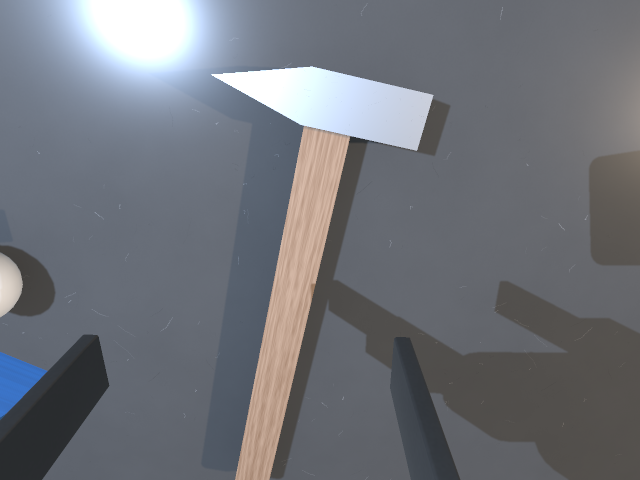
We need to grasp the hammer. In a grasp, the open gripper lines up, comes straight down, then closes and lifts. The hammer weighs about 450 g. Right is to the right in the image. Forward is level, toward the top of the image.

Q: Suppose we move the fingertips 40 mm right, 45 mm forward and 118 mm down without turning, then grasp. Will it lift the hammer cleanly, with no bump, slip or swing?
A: Yes

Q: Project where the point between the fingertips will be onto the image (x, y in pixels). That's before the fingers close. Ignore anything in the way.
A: (360, 140)

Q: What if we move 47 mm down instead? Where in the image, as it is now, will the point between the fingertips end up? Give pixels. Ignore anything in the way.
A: (268, 282)

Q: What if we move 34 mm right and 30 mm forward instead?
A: (380, 260)
